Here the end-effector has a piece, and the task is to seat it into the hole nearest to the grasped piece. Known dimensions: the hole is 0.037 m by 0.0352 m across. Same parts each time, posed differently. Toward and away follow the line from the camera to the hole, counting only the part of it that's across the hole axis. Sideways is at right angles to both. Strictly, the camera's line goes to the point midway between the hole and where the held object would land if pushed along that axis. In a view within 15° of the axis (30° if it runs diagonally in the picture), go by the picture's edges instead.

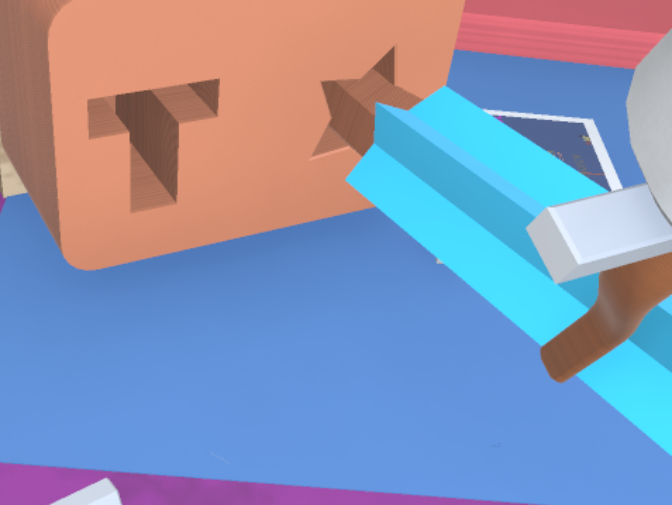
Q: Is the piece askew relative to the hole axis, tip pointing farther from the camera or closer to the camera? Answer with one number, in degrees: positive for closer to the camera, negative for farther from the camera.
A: +1
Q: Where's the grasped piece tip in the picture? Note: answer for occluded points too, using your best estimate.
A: [402, 145]
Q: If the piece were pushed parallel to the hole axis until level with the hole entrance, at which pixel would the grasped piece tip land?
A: [351, 101]

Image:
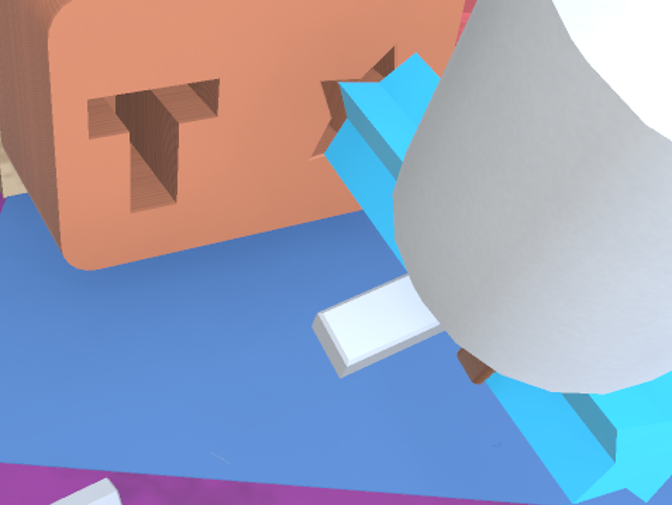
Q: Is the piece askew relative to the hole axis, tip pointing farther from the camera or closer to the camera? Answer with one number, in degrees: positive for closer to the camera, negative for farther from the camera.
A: -2
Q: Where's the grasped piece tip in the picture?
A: [381, 114]
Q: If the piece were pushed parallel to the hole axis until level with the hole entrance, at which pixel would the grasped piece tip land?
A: [349, 86]

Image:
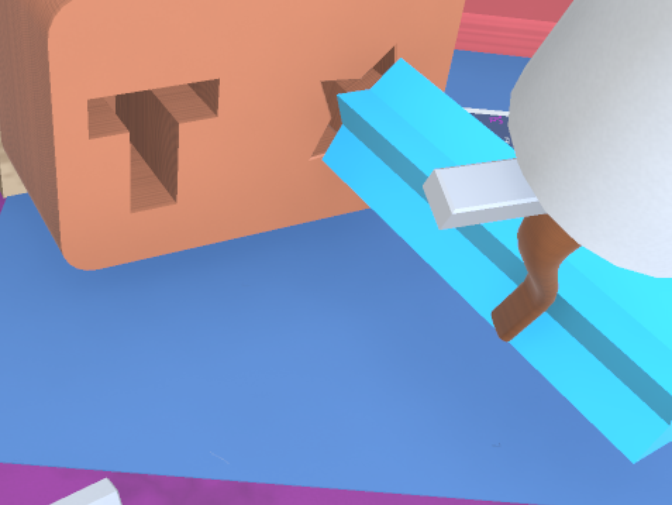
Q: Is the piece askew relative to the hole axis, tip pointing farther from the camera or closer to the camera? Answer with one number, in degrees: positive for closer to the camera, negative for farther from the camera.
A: +9
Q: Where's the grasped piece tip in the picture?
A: [370, 116]
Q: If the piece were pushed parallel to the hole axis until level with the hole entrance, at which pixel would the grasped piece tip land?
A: [365, 111]

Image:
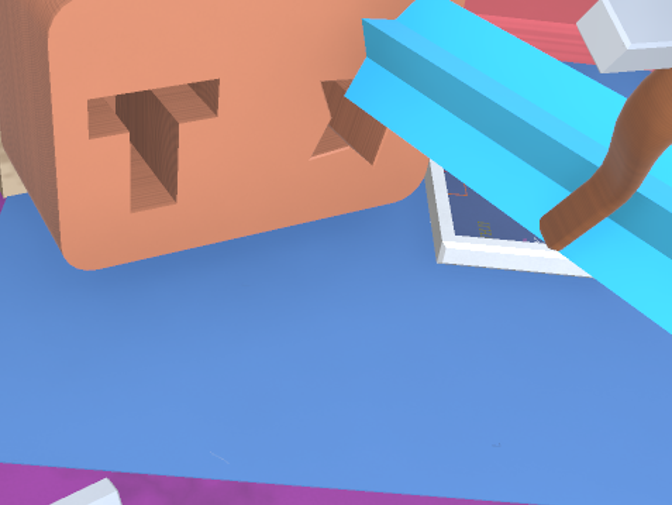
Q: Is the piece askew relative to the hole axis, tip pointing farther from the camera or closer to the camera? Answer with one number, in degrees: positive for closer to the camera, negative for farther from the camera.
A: +4
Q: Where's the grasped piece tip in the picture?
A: [395, 53]
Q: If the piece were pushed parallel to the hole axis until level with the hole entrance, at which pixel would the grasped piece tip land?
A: [390, 49]

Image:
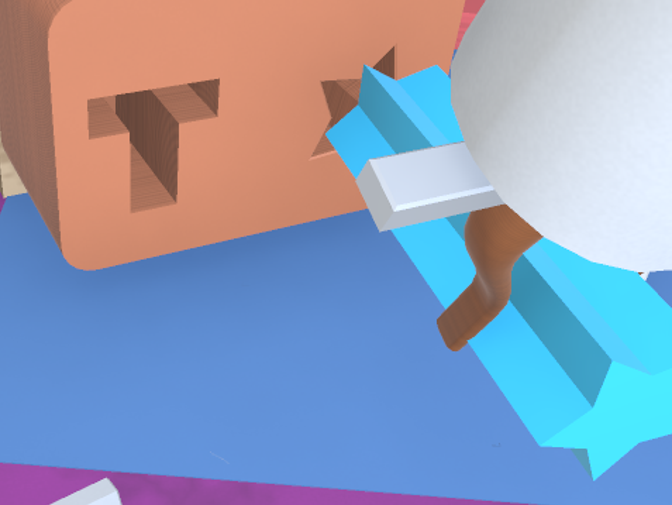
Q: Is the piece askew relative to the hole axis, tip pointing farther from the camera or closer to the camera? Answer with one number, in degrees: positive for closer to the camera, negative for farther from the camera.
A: -8
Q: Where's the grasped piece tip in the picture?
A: [387, 114]
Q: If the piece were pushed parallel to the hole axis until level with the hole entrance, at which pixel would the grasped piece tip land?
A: [368, 98]

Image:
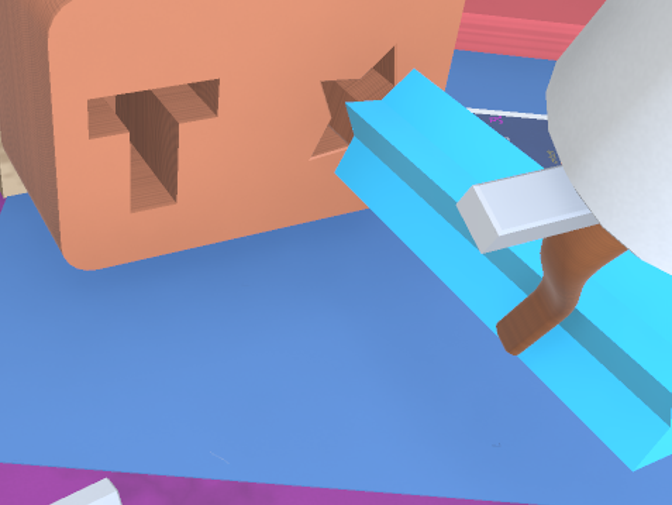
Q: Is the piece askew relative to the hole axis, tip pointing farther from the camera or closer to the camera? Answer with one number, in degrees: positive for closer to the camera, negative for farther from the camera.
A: 0
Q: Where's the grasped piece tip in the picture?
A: [385, 129]
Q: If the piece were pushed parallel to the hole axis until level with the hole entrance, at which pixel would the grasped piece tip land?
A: [365, 112]

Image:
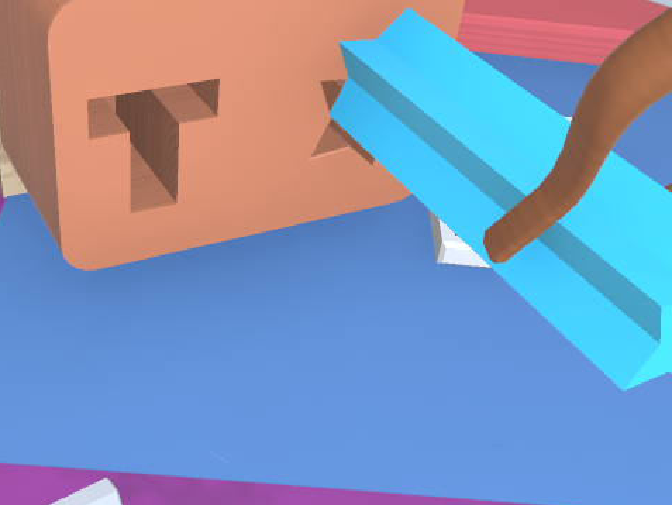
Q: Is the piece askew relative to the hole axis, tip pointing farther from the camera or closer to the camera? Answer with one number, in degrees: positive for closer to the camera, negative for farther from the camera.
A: 0
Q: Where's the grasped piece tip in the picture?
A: [379, 71]
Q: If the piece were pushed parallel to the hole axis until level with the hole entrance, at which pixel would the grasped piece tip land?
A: [379, 70]

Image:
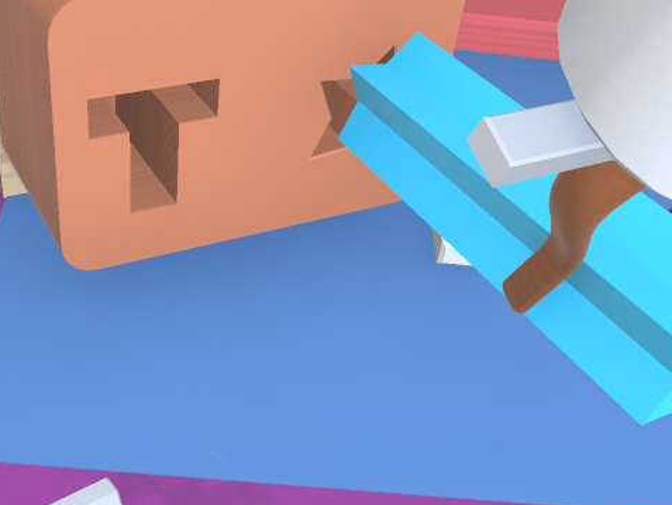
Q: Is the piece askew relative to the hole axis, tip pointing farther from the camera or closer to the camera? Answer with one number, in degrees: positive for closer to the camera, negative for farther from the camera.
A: 0
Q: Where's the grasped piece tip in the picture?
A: [389, 94]
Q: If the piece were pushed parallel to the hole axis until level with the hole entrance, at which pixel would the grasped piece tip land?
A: [377, 85]
